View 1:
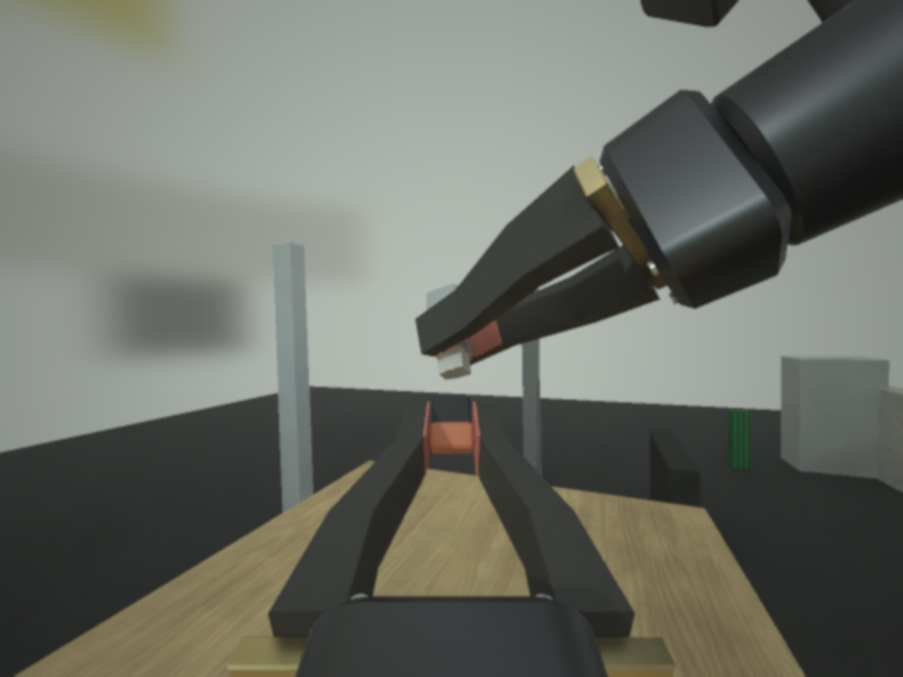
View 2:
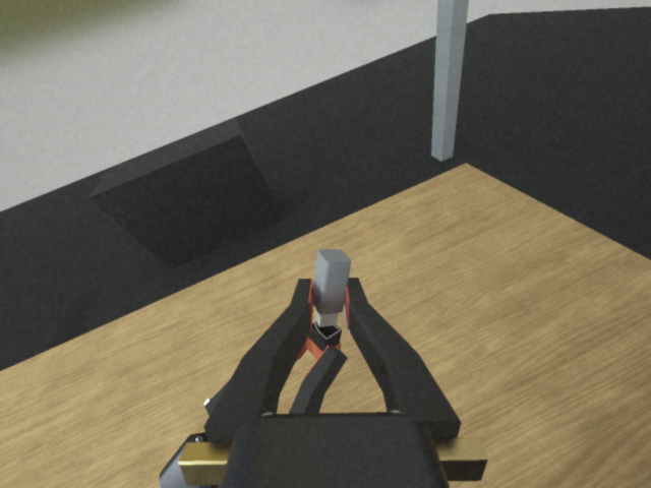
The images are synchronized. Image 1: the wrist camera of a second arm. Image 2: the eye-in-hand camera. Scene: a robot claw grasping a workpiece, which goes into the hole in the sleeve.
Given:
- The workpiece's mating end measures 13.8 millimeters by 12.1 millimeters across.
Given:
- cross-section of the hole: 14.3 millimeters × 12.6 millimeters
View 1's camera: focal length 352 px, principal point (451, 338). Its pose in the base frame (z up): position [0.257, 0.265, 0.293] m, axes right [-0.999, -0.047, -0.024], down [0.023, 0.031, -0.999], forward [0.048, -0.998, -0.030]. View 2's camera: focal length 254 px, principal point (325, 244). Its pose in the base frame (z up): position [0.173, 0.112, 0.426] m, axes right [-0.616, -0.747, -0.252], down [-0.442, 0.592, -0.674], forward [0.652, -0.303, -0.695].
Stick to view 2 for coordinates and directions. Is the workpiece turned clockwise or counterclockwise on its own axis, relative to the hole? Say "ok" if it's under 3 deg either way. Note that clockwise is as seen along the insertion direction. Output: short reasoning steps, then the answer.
Across its tip, its midline runs from (316, 320) to (332, 318)
Matched to the hole, that would run from (318, 322) to (331, 316)
So it's rolled about 23° clockwise
So: Clockwise

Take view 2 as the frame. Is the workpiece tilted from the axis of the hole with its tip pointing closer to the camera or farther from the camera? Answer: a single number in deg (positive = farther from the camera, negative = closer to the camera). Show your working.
If it were straight, the workpiece would be seen about 45° from end-on
It's seen about 52° from end-on
Its rear end leans 52 - 45 = 7° farther from the camera, so its tip points closer to the camera
So: -7

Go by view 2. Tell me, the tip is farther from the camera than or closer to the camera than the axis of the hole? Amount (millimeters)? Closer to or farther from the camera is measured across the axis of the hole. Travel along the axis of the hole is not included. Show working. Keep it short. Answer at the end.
View 2: tip at (324, 319), hole at (326, 327)
View 1: tip at (454, 373), hole at (451, 400)
Let g be the gap along the axis, d the offset away from view 2's camera, and s the offset to the right in view 2
s ≈ -2.1 mm
In view 2 it looks 5.1 mm out along the axis: 0.69 g + 0.73 d + 0.01 s = 5.1
In view 1 it looks 13.1 mm out along the axis: 0.96 g - 0.2 d - 0.18 s = 13.1
Solving: g = 12.3 mm, d = -4.6 mm
So: Closer, 4.6 mm

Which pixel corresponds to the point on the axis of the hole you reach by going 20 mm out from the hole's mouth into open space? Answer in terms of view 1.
(451, 363)

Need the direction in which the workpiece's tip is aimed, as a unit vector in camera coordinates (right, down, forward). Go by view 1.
[0.09, 0.86, -0.51]

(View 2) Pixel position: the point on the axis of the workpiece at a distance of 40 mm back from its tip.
(332, 267)

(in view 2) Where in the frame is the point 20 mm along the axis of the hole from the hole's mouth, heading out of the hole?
(329, 307)

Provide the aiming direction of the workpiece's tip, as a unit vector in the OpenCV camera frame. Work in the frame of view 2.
[-0.12, 0.92, 0.36]

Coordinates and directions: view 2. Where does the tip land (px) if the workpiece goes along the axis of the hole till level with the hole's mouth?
(322, 332)

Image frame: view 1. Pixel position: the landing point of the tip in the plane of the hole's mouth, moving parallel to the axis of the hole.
(454, 397)
